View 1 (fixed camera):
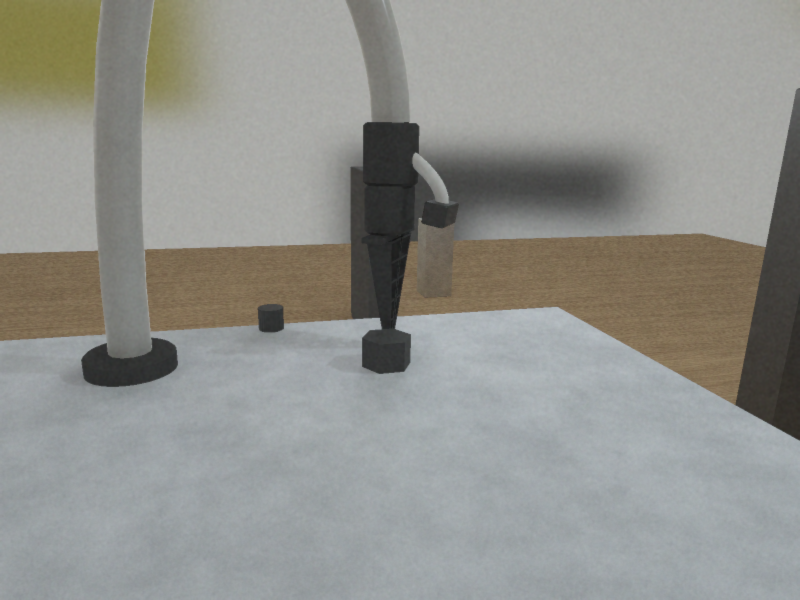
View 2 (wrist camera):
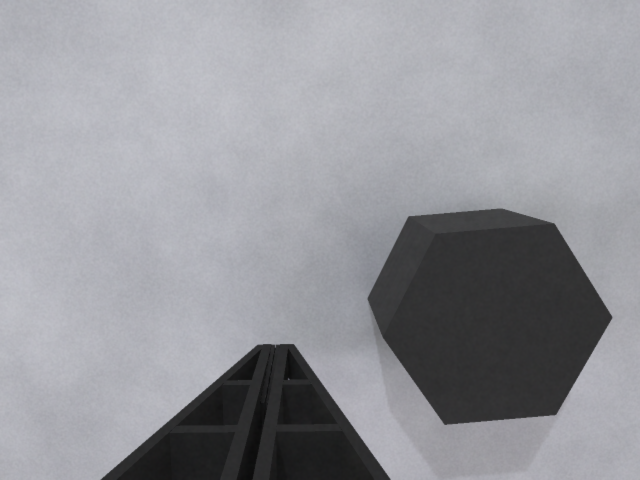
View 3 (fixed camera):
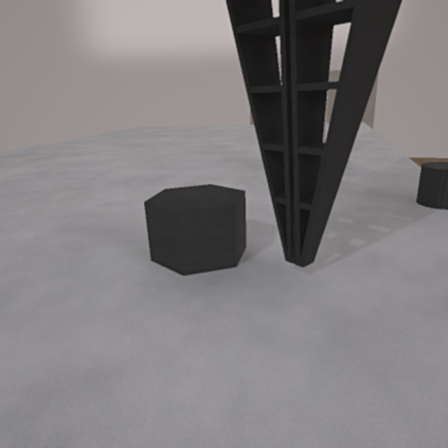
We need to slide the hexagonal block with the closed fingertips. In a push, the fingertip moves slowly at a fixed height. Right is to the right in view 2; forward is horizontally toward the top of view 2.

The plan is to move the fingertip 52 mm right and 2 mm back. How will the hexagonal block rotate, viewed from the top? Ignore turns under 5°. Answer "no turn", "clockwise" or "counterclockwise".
counterclockwise
